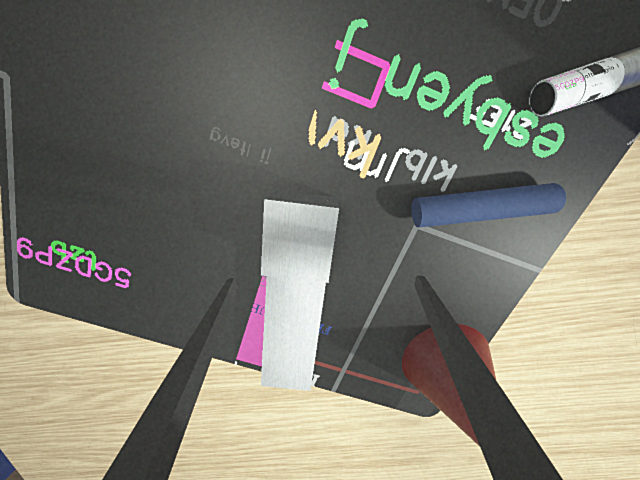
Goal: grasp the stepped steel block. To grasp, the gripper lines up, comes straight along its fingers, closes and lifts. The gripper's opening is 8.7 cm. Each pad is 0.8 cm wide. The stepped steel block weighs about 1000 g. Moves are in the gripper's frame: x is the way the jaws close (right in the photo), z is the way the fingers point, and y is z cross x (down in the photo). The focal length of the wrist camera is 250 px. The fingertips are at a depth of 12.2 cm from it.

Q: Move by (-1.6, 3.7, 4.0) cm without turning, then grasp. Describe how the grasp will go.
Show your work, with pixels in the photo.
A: Open fingertips: (241, 281) and (364, 279)
Their height above the table: 0.8 cm
Way in: clear.
The fingers overlap it by 1.0 cm from their tips.
Width at the pads: 4.0 cm
Once gripped, the pads press on it about 5° from head-on.
Weight: about 1000 g
Center of mass: (295, 287)
The pads can hold that.
Answer: It's held firmly, and lifts cleanly.

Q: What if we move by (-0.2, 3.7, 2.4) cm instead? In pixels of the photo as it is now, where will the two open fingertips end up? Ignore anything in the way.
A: (255, 298) and (389, 296)

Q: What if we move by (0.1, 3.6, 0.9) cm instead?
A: (255, 315) and (401, 314)

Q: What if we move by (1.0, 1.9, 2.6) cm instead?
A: (270, 275) and (412, 273)

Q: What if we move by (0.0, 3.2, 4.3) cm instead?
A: (263, 273) and (387, 271)
